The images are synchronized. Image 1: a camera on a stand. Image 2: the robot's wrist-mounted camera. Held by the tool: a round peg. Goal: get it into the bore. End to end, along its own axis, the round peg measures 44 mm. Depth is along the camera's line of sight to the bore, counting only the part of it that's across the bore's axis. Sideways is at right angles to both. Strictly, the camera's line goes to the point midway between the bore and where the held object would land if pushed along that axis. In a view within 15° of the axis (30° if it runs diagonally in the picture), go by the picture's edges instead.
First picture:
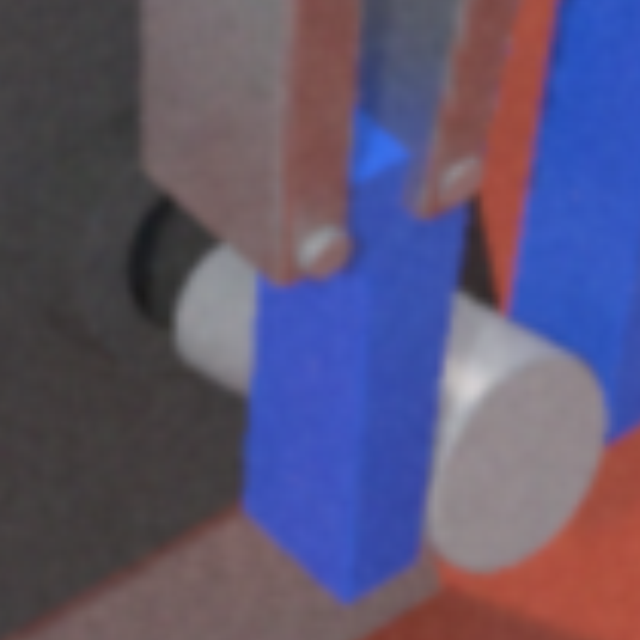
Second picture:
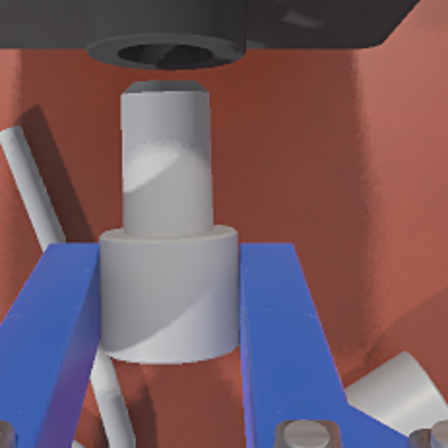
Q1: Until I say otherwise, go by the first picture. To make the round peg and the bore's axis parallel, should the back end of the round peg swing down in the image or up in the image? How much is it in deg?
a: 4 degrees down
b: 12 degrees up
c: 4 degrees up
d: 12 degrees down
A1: c
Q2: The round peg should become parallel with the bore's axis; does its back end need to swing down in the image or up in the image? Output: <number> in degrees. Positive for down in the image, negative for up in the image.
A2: -4
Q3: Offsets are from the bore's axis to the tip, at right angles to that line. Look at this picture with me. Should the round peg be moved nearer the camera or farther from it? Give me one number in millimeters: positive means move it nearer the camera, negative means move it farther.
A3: +2.4 mm
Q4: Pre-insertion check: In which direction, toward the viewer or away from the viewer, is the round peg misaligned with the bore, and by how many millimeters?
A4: Away from the viewer, 2.4 mm
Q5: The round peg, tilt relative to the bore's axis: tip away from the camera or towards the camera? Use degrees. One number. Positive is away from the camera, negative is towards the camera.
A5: -6
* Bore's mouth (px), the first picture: [193, 253]
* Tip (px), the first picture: [221, 296]
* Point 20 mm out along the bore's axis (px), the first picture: [317, 309]
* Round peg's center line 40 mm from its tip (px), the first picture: [493, 448]
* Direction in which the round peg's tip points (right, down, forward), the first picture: [-0.79, -0.35, 0.50]
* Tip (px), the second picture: [165, 82]
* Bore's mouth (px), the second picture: [166, 54]
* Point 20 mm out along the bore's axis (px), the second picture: [164, 174]
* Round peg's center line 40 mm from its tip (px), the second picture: [170, 319]
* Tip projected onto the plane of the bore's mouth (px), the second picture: [165, 59]
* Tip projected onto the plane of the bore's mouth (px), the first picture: [197, 285]
